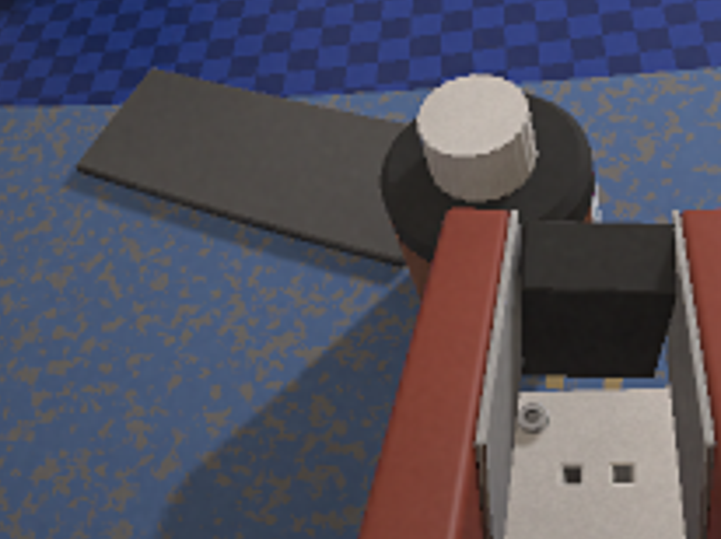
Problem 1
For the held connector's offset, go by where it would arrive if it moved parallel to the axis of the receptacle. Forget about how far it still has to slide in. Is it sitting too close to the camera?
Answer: No

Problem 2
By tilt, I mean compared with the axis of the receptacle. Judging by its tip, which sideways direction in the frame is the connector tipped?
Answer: Left

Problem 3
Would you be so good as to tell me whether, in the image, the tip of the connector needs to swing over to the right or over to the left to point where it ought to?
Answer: It needs to swing 7° over to the right.

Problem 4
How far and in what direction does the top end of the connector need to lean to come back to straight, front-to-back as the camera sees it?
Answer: 9° away from the camera
